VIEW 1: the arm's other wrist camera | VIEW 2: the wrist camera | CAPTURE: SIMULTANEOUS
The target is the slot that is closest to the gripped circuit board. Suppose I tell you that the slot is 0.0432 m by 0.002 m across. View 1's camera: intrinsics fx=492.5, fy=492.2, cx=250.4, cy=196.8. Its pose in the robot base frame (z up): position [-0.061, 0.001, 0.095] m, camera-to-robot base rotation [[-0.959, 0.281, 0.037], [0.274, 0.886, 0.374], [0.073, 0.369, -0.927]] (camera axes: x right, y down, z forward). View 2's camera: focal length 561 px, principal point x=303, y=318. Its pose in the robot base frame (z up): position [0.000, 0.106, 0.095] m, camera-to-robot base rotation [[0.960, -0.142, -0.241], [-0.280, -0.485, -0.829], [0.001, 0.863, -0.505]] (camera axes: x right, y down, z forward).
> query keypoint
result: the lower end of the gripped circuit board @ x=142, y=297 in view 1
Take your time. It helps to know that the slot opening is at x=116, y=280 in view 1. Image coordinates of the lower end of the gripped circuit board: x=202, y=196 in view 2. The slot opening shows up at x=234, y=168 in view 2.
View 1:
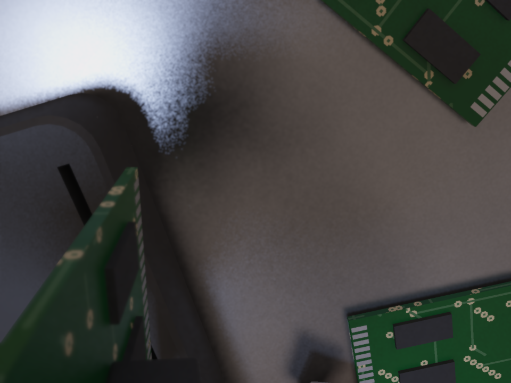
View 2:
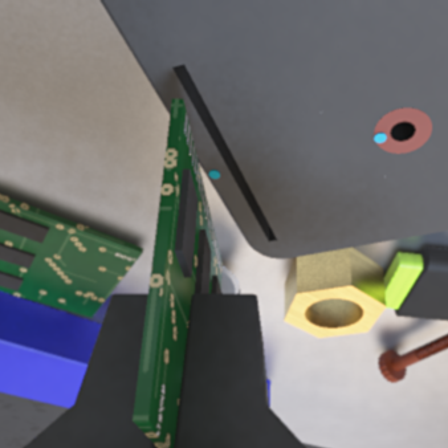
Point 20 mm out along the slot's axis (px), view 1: x=88, y=360
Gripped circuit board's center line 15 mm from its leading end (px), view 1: x=124, y=355
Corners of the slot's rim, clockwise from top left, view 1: x=56, y=167, x=69, y=163, x=164, y=374, x=154, y=377
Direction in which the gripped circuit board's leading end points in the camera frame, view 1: [-0.05, -0.32, 0.95]
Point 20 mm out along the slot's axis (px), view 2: x=226, y=259
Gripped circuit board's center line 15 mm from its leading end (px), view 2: x=196, y=269
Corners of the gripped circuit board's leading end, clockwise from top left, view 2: x=172, y=99, x=183, y=98, x=222, y=262, x=214, y=262
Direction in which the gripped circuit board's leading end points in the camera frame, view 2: [-0.02, -0.89, 0.45]
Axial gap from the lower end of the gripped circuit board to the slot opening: 6 mm
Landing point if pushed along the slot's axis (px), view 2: x=205, y=170
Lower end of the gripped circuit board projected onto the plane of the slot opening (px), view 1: x=147, y=277

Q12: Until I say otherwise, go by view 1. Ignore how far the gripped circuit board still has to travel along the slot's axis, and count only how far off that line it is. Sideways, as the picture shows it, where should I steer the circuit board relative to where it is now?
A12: Further left

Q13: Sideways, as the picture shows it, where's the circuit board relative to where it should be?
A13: Too far right

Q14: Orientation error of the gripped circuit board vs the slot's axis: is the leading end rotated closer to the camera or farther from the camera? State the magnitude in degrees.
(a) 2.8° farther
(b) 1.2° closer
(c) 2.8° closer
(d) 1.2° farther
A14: a

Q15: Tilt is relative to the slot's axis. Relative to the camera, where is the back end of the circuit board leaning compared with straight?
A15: Toward the camera

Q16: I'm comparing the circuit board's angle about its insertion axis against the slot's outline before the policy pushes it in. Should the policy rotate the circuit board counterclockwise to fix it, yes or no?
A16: Yes.

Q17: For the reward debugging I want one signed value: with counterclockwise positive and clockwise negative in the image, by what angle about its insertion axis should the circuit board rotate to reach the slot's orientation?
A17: 16.2°

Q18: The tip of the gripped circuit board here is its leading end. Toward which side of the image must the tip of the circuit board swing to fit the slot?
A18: Left

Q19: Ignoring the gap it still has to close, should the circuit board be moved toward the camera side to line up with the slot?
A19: No

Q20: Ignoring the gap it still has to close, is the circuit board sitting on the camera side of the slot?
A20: Yes
